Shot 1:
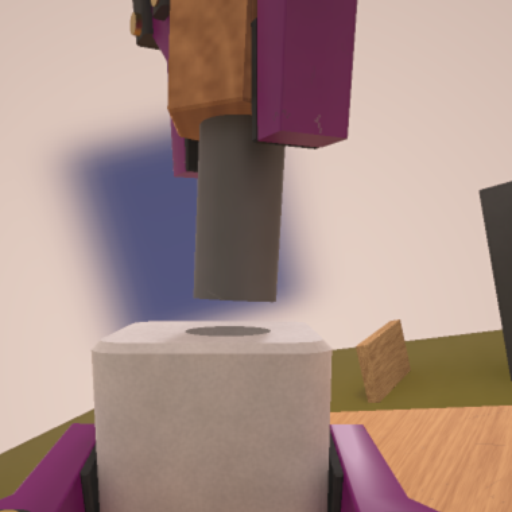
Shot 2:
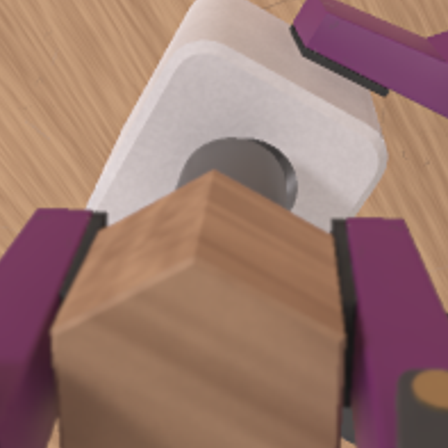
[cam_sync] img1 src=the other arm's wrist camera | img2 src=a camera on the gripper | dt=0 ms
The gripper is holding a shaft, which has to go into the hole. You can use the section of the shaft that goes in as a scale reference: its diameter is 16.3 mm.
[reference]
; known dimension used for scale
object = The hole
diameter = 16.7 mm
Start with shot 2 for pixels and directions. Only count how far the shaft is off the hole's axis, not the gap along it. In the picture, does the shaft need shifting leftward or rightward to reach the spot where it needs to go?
It needs shifting rightward.
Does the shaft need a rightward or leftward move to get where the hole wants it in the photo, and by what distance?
Rightward, 1.9 mm
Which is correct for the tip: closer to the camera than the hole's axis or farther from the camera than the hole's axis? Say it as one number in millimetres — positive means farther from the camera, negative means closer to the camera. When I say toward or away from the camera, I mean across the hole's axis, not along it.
-2.2
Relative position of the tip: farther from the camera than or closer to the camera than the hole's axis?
closer
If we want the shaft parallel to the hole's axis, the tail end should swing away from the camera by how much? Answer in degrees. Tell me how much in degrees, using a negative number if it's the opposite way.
+4
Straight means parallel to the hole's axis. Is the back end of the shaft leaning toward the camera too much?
Yes
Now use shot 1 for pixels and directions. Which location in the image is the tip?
[234, 299]
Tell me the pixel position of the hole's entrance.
[227, 330]
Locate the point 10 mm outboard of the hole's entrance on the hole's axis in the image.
[227, 278]
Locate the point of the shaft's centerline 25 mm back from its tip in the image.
[241, 167]
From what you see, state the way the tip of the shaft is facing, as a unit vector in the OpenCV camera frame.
[-0.05, 0.99, 0.14]
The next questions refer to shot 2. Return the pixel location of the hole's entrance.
[244, 187]
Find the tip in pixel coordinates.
[232, 188]
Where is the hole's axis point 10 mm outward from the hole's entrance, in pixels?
[242, 216]
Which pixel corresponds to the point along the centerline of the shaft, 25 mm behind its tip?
[220, 264]
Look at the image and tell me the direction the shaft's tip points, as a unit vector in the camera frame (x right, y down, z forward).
[0.05, -0.27, 0.96]
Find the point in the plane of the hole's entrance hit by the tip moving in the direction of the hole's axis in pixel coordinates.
[234, 173]
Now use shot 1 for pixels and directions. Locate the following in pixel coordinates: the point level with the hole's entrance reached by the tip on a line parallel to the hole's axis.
[234, 329]
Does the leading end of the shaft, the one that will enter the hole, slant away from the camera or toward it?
toward
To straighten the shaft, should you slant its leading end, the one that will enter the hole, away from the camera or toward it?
away
